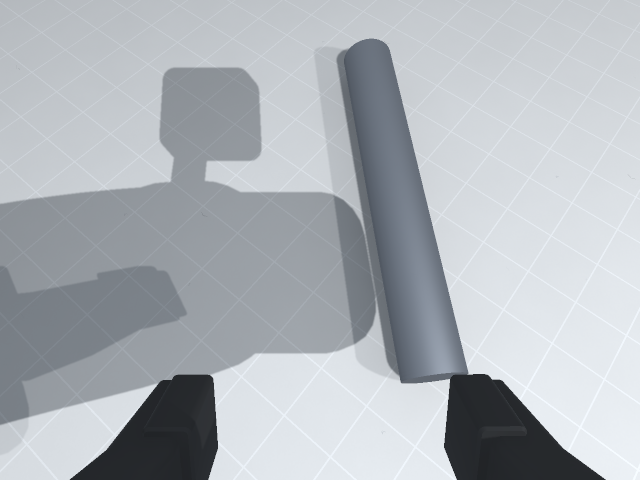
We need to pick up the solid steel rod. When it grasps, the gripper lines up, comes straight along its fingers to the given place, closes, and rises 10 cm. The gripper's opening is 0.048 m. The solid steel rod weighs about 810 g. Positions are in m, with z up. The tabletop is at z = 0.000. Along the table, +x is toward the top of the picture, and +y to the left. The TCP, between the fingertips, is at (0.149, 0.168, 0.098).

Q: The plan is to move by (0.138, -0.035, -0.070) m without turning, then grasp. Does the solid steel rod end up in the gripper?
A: No

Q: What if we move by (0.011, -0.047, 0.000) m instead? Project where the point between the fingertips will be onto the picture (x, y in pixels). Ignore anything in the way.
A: (543, 360)

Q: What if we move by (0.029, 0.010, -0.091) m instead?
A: (300, 352)
